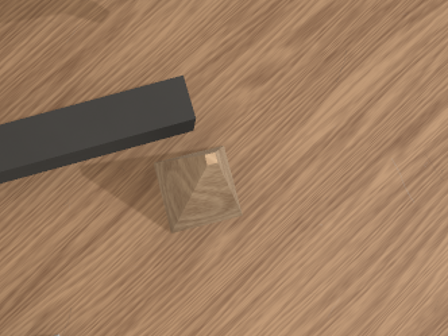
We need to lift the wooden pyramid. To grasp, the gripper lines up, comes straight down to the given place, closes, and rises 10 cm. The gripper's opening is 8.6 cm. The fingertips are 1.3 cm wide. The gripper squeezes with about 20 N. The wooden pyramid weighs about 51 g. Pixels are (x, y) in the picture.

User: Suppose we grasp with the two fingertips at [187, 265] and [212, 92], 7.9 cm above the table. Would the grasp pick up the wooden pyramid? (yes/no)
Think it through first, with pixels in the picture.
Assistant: Way in: clear.
The fingers overlap it by 1.8 cm from their tips.
Width at the pads: 1.6 cm
Once gripped, the pads press on it about 15° from head-on.
Weight: about 51 g
Center of mass: [200, 182], 0.2 cm horizontally from the middle of where it's gripped
The pads can hold that.
Answer: yes
